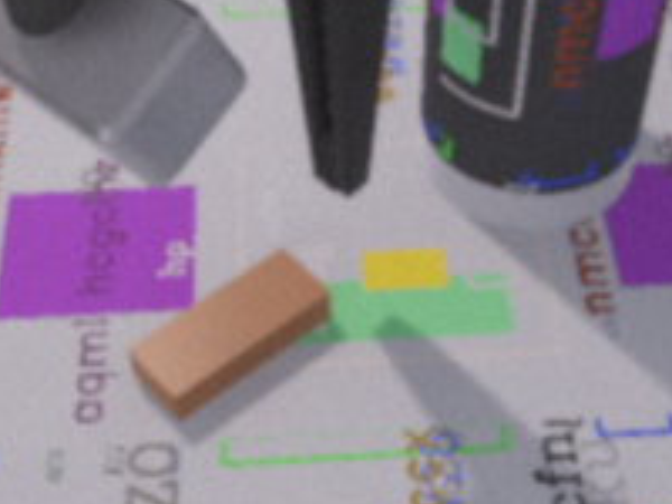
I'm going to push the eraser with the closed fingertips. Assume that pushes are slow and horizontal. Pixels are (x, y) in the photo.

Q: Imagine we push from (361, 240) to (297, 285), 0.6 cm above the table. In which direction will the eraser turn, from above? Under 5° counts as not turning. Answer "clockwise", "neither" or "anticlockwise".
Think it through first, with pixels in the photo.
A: In the photo, it goes mostly left.
The center of mass is at (232, 331).
The push's line passes through the center of mass.
Pushing left, through the center of mass, slides it with almost no turn.
Answer: neither
